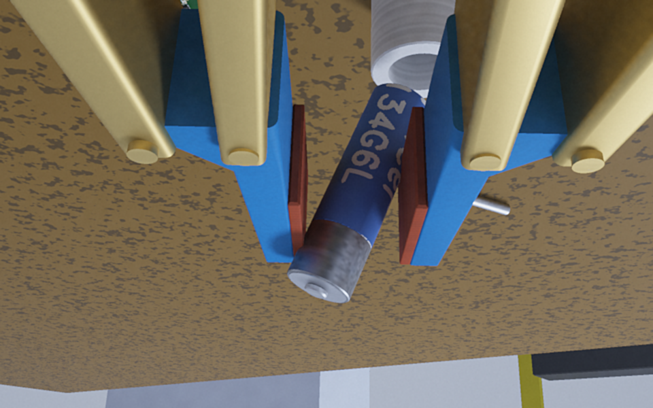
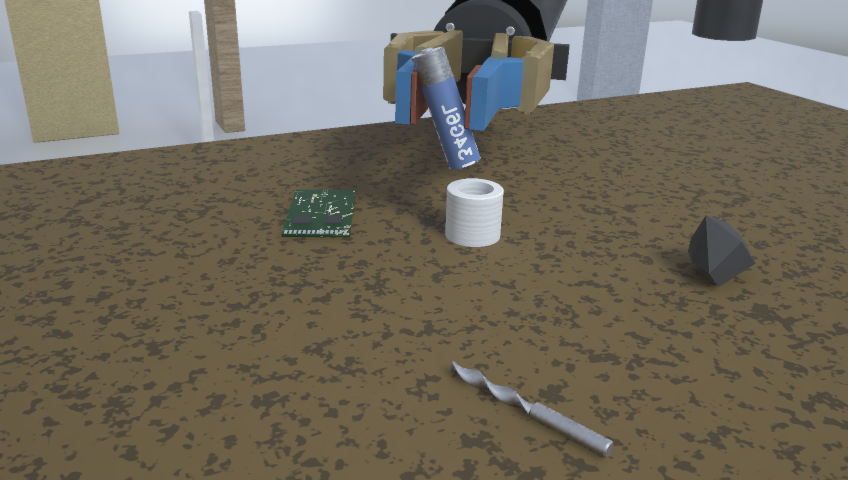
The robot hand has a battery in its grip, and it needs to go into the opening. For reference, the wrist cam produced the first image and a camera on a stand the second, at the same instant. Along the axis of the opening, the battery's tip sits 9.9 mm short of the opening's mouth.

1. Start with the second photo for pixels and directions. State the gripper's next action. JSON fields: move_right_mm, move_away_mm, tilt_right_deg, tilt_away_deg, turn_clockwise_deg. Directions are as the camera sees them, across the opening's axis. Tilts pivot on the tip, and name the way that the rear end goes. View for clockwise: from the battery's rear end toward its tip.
{"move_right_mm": 5.0, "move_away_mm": -3.0, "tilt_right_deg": 21, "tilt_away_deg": -5, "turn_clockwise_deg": 0}
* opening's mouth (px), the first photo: (421, 72)
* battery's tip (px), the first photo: (401, 101)
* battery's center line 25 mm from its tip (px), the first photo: (361, 189)
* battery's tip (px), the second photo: (465, 163)
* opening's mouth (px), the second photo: (475, 188)
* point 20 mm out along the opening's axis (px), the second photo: (477, 144)
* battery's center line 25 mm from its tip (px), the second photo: (446, 109)
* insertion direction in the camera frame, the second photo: [-0.02, 0.91, 0.42]
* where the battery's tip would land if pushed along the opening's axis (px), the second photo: (464, 185)
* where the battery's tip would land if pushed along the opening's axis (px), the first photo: (400, 66)
